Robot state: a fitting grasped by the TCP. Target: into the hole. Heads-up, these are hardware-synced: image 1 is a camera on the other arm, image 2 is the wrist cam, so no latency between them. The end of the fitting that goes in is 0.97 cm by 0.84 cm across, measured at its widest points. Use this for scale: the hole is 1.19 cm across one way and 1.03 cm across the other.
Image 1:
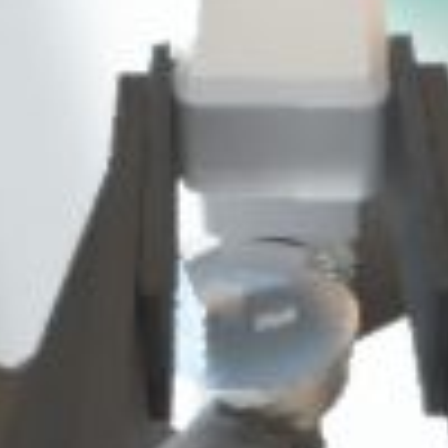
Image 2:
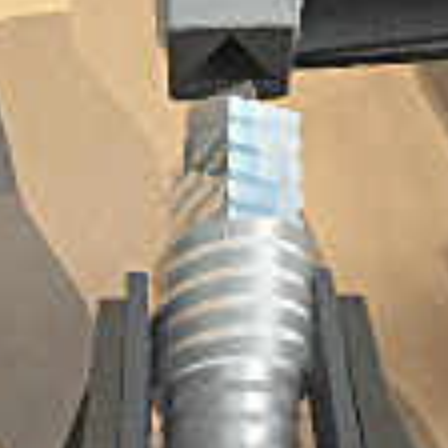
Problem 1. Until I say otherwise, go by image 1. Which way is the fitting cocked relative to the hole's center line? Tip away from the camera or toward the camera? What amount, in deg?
Toward, 3°
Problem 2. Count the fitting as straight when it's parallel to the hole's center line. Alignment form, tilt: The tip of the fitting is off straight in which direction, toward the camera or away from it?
The tip is off straight by 3° toward the camera.
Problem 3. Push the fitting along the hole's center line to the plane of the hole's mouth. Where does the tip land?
[265, 183]
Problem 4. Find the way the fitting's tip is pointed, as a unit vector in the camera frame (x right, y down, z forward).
[-0.03, -0.68, -0.73]
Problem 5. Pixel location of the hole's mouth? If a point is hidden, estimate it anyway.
[283, 183]
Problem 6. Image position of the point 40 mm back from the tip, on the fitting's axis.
[256, 400]
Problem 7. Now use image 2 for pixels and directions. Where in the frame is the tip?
[232, 103]
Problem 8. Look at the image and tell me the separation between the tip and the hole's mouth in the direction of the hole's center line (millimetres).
7 mm
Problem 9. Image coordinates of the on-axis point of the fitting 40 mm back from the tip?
[228, 421]
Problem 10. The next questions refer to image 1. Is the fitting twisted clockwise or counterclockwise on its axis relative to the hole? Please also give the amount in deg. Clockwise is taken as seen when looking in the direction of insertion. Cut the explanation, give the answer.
Clockwise, 23°
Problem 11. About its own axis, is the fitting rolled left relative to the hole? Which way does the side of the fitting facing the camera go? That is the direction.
No
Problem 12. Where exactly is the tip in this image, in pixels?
[266, 221]
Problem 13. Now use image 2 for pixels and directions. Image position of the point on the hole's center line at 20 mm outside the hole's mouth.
[235, 212]
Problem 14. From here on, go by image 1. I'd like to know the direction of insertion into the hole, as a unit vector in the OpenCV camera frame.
[-0.08, -0.71, -0.70]
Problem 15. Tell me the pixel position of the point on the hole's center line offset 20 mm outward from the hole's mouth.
[285, 293]
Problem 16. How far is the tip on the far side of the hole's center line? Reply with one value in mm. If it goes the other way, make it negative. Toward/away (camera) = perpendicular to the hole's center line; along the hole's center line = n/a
0
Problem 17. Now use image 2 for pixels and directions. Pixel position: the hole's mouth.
[230, 65]
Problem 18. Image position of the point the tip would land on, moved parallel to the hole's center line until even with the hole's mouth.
[230, 57]
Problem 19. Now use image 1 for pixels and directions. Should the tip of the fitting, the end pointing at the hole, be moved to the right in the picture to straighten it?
No
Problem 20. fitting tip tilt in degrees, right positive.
3
